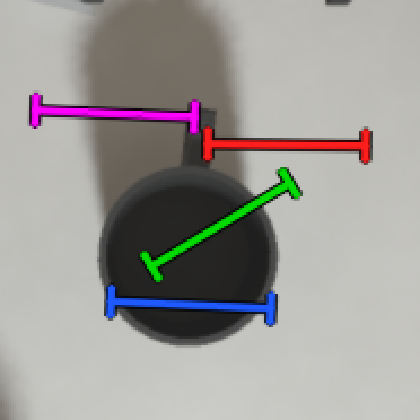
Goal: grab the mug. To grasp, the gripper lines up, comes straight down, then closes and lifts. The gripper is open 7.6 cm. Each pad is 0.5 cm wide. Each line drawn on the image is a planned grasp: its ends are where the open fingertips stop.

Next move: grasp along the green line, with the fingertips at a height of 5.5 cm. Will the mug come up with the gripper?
Yes.
